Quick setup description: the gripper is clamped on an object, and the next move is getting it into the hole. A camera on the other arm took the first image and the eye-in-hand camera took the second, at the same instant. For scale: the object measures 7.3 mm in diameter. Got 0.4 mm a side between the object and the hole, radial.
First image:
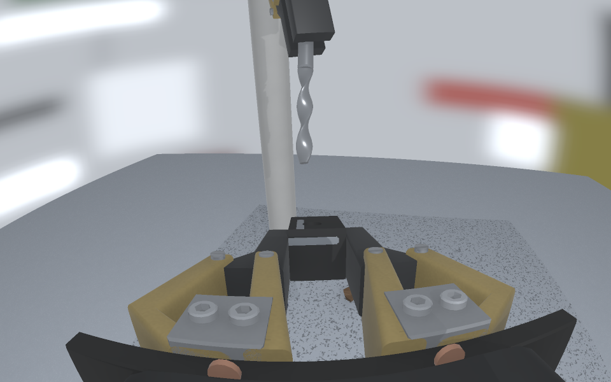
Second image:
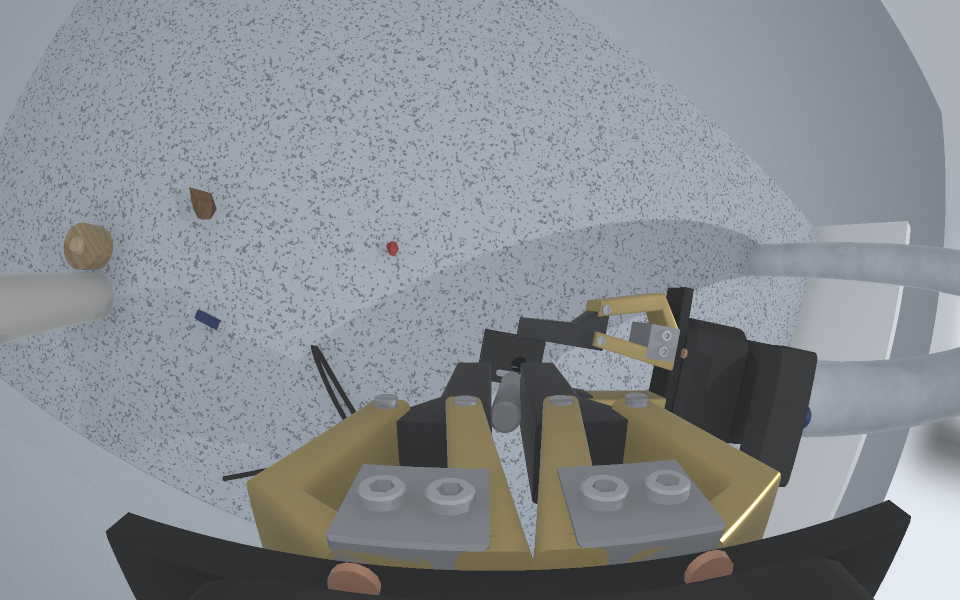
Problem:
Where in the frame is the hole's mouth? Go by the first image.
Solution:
(312, 223)

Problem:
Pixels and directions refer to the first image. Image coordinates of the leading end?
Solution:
(304, 163)

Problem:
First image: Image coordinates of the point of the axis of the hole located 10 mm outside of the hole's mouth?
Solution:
(311, 200)

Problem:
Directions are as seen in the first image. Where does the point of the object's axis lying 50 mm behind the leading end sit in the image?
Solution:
(305, 58)

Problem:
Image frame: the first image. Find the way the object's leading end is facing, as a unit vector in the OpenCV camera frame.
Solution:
[-0.01, 1.00, -0.03]

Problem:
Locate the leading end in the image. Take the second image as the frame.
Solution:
(511, 378)

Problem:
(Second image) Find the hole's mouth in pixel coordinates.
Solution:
(519, 365)

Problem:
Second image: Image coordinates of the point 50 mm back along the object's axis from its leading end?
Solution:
(508, 397)

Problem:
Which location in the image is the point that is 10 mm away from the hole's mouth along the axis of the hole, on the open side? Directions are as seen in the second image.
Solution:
(522, 368)

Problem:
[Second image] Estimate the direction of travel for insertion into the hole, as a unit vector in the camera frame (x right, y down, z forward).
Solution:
[-0.02, 0.00, 1.00]

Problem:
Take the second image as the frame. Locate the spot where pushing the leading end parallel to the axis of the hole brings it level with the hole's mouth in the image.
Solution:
(506, 369)

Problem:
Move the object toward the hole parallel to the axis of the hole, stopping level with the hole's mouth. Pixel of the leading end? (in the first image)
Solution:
(305, 221)

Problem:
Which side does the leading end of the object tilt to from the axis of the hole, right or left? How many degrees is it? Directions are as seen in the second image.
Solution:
Right, 6 degrees

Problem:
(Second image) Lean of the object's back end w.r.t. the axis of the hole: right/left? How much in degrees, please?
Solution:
Left, 6 degrees

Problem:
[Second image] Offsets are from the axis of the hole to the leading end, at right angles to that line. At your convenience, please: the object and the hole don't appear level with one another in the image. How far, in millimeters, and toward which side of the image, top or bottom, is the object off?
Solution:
Toward the bottom, 1.6 mm

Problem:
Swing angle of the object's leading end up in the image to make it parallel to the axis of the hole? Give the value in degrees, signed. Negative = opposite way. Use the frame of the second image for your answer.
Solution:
4

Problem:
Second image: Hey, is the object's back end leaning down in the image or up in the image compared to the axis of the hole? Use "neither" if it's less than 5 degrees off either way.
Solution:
neither

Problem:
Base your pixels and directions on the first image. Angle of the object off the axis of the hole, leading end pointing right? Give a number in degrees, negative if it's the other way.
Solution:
-2

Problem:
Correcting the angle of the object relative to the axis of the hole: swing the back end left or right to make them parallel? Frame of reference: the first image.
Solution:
Left
